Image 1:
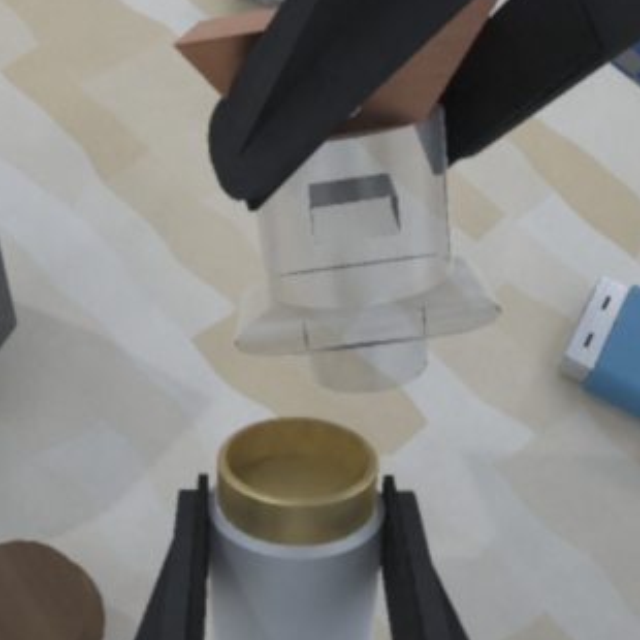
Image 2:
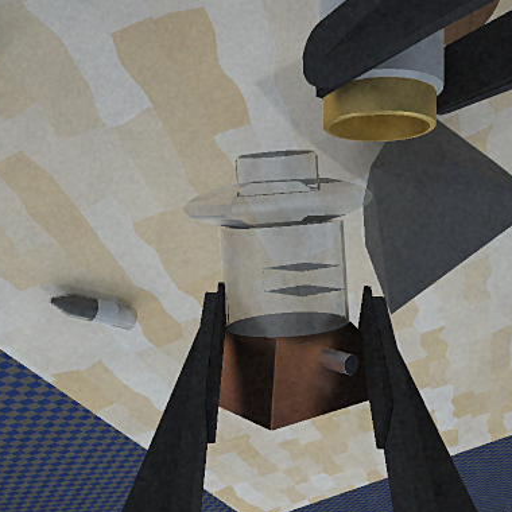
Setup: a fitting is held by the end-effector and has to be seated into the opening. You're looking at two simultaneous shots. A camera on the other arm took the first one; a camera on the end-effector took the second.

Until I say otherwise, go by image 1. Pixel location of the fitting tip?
x=368, y=368
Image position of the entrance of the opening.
x=297, y=456
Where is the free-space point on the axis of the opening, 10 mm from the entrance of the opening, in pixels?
x=299, y=398
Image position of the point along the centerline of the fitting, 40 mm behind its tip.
x=342, y=127
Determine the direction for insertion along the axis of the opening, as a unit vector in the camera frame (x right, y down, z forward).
[-0.01, 0.87, 0.49]
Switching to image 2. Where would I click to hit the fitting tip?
x=275, y=154
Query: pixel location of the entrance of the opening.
x=378, y=128
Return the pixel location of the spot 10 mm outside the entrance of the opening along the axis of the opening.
x=378, y=173
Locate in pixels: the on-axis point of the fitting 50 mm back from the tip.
x=289, y=359
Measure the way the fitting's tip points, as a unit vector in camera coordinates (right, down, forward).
[-0.07, -1.00, -0.07]
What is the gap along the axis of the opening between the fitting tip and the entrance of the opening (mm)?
3.5 mm
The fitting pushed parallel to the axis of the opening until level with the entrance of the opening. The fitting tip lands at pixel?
x=275, y=140
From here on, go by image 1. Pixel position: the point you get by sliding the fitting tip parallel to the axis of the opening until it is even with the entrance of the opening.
x=367, y=387
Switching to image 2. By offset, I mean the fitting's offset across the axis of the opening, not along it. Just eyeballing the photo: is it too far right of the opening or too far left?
It's too far left.
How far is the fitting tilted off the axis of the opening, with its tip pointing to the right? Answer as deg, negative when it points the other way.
-5
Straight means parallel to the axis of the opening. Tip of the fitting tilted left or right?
Left
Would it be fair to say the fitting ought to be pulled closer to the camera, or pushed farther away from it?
pulled
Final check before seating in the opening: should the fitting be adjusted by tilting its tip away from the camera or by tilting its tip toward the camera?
It should be adjusted by tilting its tip 9° away from the camera.
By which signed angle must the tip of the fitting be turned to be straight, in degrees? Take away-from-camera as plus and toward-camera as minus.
+9°
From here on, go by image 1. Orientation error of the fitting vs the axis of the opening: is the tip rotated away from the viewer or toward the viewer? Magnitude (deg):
Toward, 3°
